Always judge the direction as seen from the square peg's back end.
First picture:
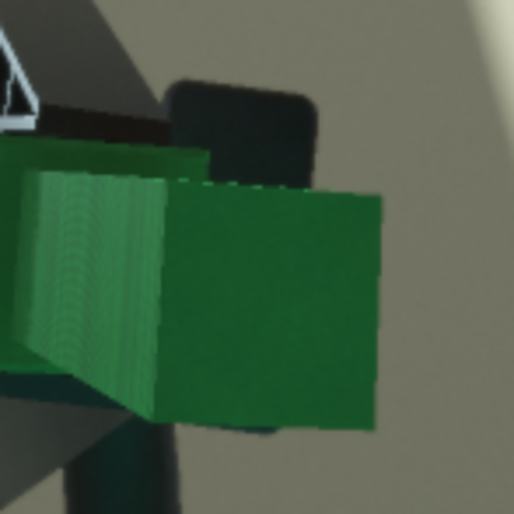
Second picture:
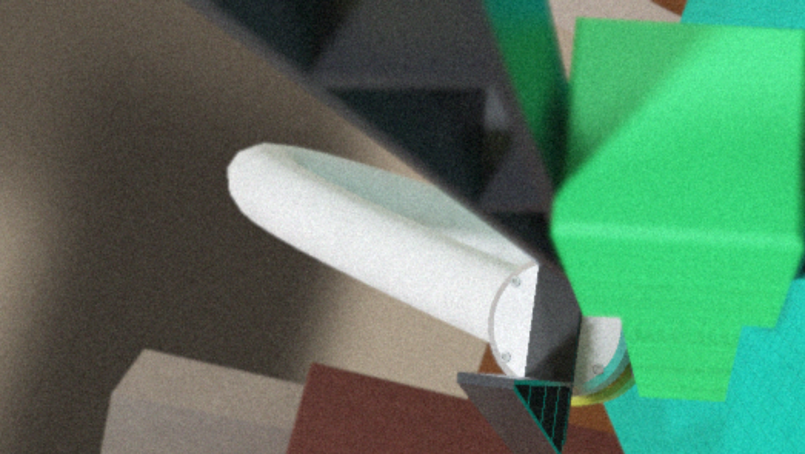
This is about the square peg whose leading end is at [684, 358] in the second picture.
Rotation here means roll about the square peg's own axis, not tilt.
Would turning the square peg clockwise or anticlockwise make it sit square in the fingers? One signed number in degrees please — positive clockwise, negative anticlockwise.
-3.6
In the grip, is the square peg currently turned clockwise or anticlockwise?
clockwise
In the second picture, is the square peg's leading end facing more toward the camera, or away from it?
away
